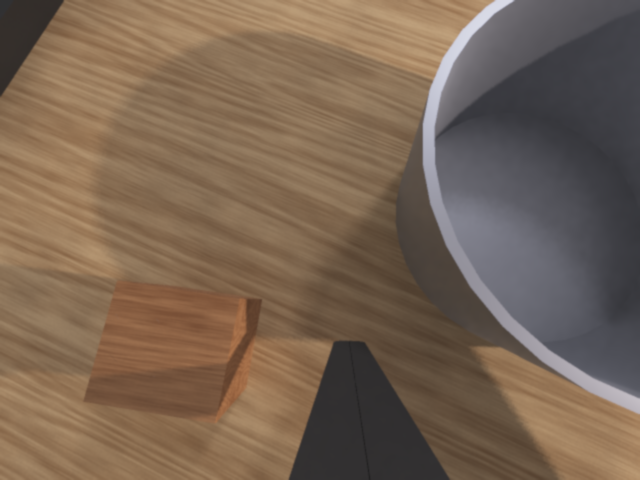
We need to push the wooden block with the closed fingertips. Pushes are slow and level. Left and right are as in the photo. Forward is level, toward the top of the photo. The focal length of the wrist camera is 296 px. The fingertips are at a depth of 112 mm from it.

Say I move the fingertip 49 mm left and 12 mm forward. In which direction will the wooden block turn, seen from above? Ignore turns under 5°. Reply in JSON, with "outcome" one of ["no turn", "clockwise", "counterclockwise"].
{"outcome": "counterclockwise"}

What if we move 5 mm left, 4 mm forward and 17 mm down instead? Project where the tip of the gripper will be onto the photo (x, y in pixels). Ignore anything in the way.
[334, 332]

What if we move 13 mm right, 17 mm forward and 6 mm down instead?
[377, 301]
